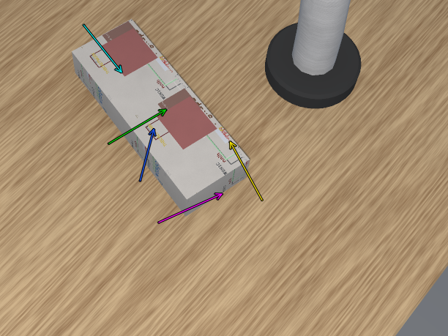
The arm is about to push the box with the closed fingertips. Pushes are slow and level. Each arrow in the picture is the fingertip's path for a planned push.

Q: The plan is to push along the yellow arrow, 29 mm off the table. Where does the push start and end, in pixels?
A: From [262, 200] to [230, 142]

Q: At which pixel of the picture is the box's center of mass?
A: [157, 113]

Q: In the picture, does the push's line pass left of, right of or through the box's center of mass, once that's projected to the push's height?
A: Right of it

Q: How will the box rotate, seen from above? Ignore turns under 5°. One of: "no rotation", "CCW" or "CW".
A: CCW
